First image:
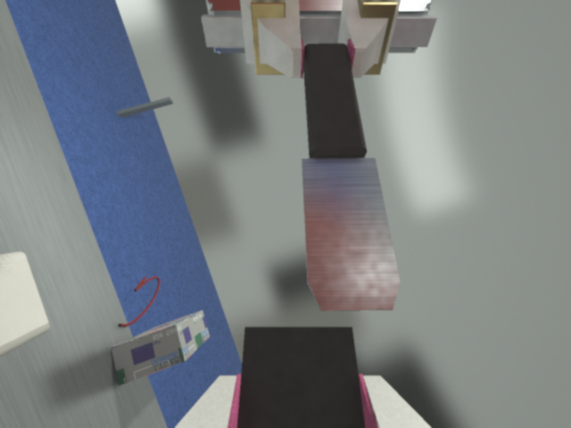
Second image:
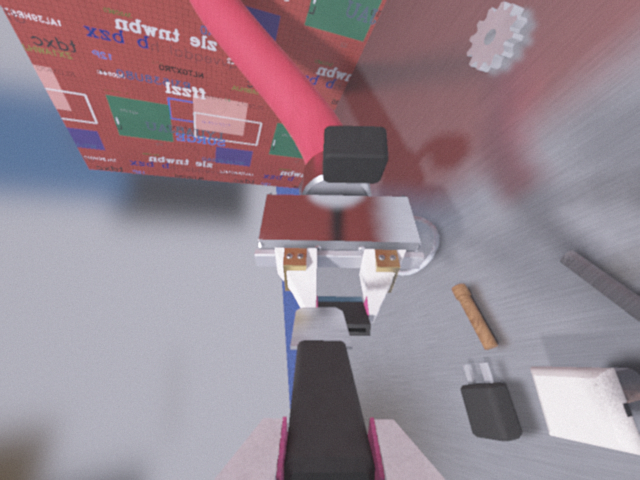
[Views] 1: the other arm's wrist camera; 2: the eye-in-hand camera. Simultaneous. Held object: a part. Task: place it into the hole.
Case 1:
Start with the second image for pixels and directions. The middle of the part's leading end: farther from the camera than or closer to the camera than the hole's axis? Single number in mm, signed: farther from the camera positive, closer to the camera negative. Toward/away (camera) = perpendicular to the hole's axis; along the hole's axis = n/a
-18
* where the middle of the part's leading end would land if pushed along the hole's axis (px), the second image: [318, 306]
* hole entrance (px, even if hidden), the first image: [298, 329]
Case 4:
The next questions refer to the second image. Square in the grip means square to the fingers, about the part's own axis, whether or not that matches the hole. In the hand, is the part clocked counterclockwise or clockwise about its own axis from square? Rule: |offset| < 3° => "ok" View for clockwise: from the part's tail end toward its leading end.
ok
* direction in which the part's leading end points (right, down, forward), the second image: [-0.02, -0.11, 0.99]
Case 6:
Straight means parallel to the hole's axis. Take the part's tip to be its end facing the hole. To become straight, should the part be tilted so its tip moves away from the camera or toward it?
It should be tilted so its tip moves toward the camera.
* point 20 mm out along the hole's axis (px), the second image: [346, 348]
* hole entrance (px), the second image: [343, 329]
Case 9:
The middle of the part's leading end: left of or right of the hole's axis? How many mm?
left, 14 mm
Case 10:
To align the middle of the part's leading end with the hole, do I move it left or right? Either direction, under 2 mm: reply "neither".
right
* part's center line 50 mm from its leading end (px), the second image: [321, 344]
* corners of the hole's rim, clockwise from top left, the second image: [321, 327], [366, 328], [366, 332], [321, 331]
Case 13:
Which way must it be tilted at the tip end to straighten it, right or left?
right
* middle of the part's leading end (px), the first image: [356, 310]
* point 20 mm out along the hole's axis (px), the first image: [296, 271]
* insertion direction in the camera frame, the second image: [-0.01, -0.23, 0.97]
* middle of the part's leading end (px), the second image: [318, 307]
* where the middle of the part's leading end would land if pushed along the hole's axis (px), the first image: [358, 317]
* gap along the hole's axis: 2 mm
